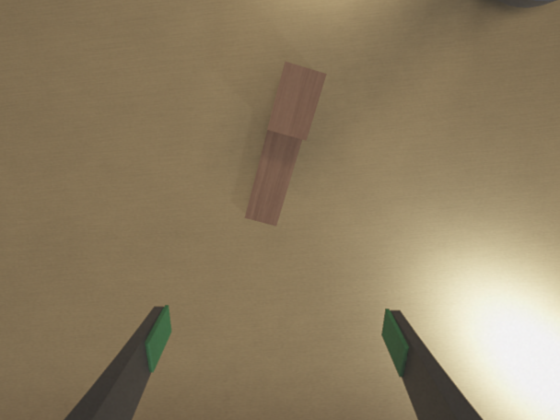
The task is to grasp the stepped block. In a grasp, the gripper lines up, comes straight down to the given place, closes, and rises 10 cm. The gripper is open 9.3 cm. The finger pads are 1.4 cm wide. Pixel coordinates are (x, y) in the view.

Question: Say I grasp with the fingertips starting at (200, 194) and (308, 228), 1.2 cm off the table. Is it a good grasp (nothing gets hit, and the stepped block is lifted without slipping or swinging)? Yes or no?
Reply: No
